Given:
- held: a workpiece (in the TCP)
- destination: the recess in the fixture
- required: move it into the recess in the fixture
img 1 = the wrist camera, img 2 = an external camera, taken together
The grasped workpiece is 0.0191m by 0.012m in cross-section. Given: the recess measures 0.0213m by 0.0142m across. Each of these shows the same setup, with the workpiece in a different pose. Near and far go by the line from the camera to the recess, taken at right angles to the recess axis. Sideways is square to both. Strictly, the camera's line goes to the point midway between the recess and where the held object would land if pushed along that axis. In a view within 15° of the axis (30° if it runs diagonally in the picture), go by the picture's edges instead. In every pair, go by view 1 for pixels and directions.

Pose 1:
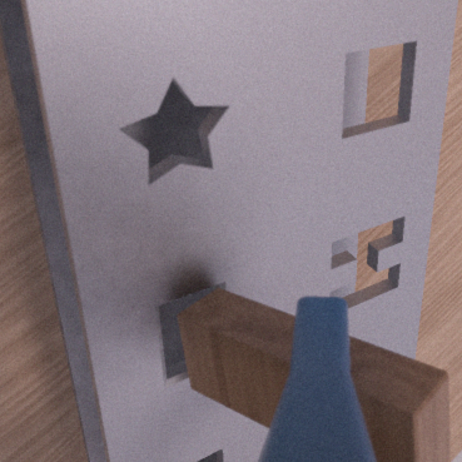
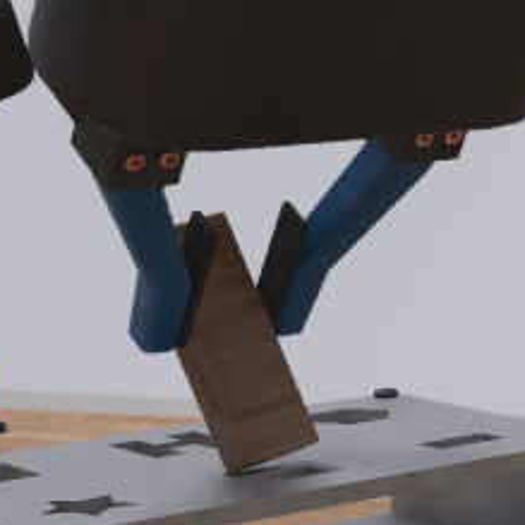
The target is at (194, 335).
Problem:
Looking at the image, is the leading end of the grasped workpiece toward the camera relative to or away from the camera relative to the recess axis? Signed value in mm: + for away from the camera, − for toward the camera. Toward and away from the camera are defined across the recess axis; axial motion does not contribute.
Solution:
-1.5

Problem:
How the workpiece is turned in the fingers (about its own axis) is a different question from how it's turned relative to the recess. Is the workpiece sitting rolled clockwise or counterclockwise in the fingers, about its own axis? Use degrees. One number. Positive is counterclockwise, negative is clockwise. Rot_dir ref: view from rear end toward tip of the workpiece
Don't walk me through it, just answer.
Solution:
-1.6

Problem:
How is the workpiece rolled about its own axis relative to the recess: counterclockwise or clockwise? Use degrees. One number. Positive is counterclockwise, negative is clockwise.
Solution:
0.0

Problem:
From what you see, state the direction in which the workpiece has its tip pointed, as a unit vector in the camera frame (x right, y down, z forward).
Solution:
[-0.81, -0.14, 0.57]

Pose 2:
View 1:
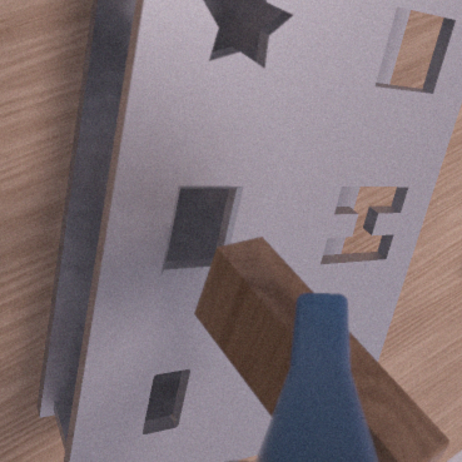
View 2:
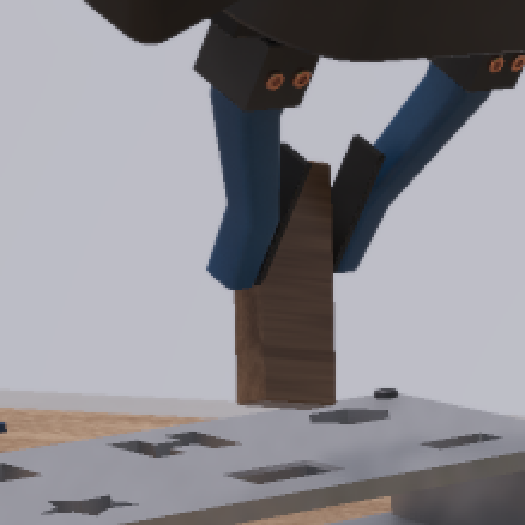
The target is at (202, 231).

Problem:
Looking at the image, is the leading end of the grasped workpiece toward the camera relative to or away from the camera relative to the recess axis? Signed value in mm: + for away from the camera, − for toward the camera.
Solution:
1.7

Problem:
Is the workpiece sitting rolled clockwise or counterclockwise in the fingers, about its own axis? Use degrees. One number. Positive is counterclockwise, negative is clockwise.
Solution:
-12.6

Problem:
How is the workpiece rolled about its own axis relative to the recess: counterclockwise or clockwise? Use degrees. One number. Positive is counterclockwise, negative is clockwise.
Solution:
1.5

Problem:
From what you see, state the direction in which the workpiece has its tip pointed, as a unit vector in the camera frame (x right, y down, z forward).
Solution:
[-0.64, -0.55, 0.53]

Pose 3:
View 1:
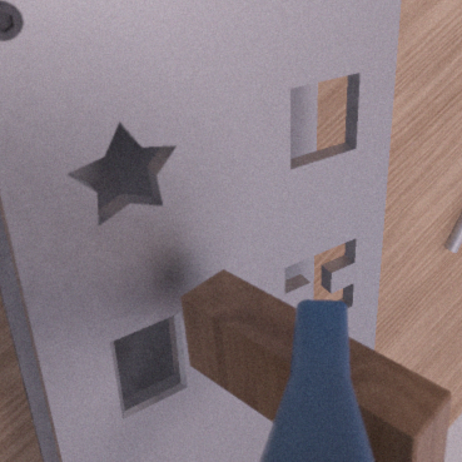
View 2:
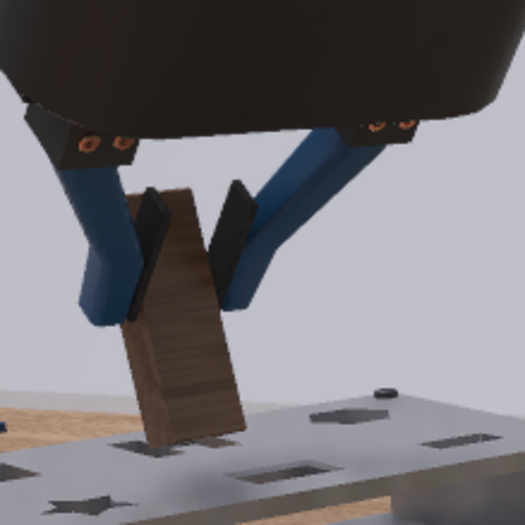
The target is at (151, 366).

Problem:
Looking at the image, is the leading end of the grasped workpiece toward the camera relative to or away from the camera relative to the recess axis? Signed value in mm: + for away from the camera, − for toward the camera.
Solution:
-10.4

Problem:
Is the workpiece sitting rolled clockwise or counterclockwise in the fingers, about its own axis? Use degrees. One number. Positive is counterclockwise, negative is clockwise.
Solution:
1.4

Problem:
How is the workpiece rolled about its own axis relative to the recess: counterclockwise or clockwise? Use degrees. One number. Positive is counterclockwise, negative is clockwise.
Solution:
1.6

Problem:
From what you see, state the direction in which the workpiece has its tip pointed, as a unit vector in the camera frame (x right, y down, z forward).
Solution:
[-0.79, -0.28, 0.54]

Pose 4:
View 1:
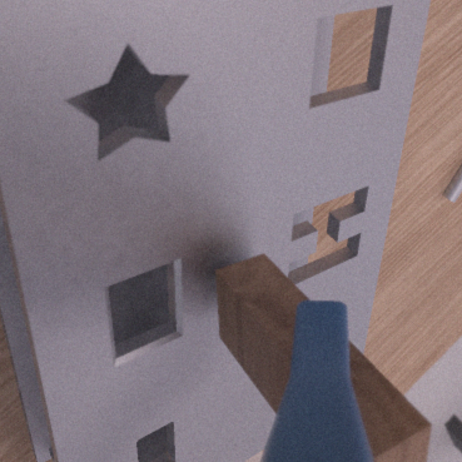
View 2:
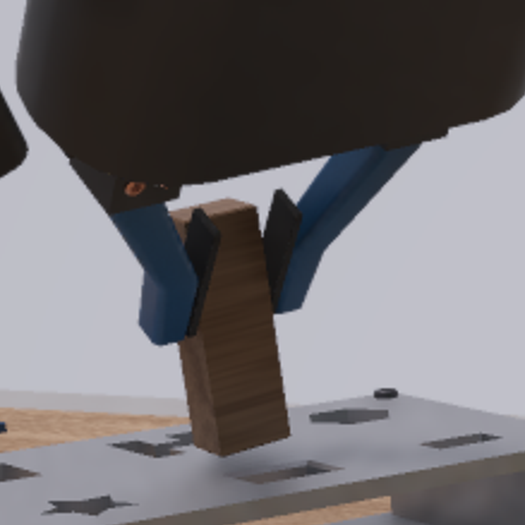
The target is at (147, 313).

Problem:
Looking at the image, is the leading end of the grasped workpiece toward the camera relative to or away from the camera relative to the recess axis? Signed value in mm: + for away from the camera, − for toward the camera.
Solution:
10.6

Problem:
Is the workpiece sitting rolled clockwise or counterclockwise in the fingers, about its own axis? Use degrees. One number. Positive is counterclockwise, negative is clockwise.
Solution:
0.0

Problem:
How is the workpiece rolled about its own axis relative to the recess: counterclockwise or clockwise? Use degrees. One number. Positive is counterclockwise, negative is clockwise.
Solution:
0.0

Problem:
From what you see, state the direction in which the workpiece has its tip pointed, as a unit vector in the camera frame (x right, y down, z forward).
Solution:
[-0.57, -0.39, 0.72]

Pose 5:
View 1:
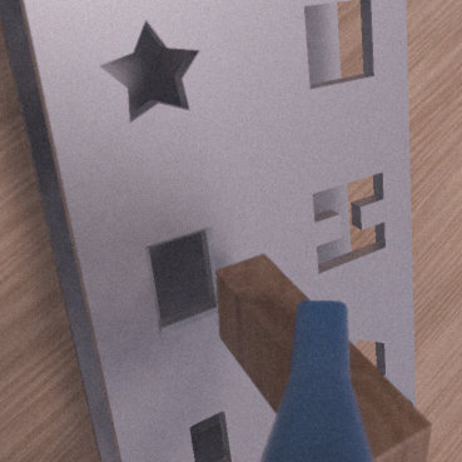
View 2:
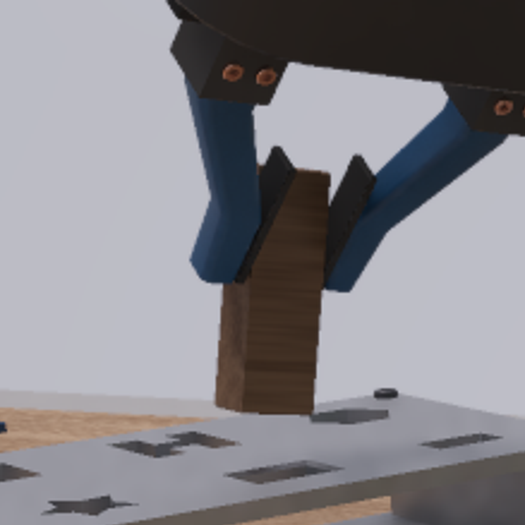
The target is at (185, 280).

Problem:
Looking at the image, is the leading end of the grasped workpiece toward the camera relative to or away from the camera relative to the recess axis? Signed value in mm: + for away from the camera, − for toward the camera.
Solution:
4.7

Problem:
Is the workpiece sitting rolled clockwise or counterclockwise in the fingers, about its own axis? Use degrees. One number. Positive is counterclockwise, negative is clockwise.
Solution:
0.0

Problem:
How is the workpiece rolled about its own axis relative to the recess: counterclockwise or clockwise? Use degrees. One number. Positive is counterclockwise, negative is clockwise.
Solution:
0.0

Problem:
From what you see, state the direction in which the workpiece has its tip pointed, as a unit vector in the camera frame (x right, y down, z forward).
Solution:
[-0.57, -0.39, 0.72]
